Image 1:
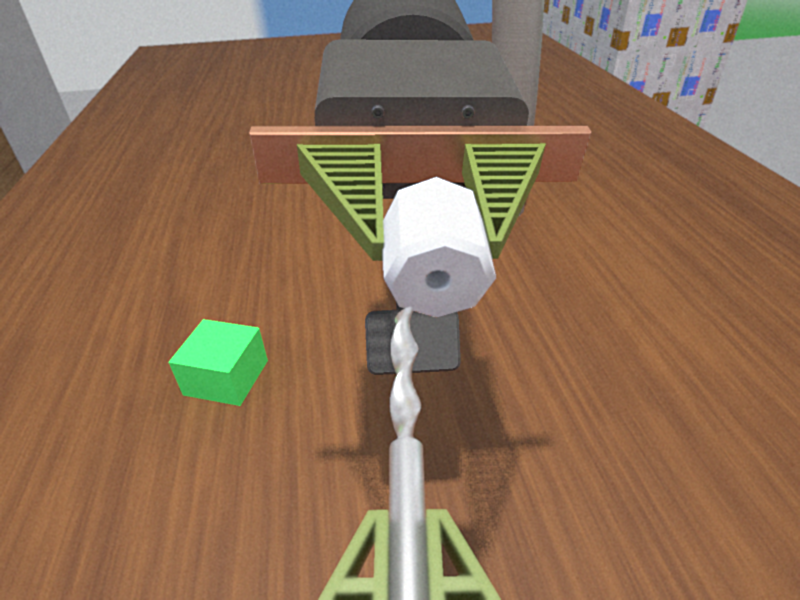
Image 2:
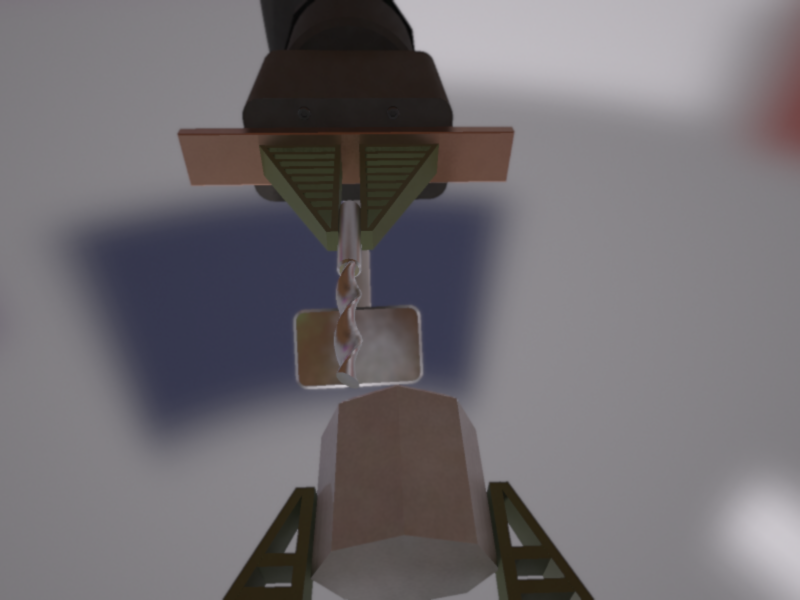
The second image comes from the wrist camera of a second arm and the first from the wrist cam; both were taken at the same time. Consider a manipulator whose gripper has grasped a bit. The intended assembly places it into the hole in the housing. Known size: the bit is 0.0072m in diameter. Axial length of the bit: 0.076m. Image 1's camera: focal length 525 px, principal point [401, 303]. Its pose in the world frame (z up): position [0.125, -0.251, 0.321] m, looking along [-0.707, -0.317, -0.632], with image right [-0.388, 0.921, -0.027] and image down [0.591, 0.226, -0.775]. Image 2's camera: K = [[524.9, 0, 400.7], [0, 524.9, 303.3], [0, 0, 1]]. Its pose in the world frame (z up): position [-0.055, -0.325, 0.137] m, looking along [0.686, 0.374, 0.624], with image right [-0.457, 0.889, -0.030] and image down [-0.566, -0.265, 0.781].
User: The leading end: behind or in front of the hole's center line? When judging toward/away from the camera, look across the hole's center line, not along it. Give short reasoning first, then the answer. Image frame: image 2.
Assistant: Image 2: leading end at [348, 380], hole at [394, 426]
Image 1: leading end at [403, 315], hole at [438, 281]
Let g be the gap along the axis, d the offset away from image 2's camera, and s the offset to the right in image 2
s ≈ -10.3 mm
In image 2 it looks 10.7 mm out along the axis: 0.84 g - 0.54 d - 0.03 s = 10.7
In image 1 it looks 8.2 mm out along the axis: 0.67 g - 0.73 d + 0.08 s = 8.2
Solving: g = 10.8 mm, d = -2.5 mm
So: In front
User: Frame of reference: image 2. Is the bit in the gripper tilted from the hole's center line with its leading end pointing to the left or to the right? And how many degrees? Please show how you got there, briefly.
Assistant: Leading end at [348, 380]
50 mm back along its center line: [349, 253]
If it were straight, that would be at [353, 246]
The difference has a component of 3.9 px to the left
At about 3.35 px/mm, that's 3.9 / 3.35 = 1.2 mm
Its rear end leans asin(1.2 / 50) = 1° that way, so its leading end points to the right
So: Right, 1°
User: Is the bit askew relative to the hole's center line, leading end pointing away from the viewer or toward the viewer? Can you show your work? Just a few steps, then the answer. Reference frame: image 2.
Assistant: Leading end at [348, 380]
50 mm back along its center line: [349, 253]
If it were straight, that would be at [353, 246]
The difference has a component of 6.7 px away from the viewer
At about 2.64 px/mm, that's 6.7 / 2.64 = 2.5 mm
Its rear end leans asin(2.5 / 50) = 3° that way, so its leading end points toward the viewer
So: Toward
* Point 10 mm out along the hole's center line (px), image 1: [441, 305]
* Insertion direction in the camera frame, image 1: [-0.03, -0.70, 0.71]
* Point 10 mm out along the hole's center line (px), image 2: [392, 389]
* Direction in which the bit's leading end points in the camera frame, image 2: [0.07, 0.66, -0.75]
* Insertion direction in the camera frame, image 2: [0.04, 0.69, -0.72]
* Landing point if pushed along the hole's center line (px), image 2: [346, 421]
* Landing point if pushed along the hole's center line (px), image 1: [402, 288]
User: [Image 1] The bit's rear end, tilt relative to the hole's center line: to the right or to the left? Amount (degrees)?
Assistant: Left, 1°
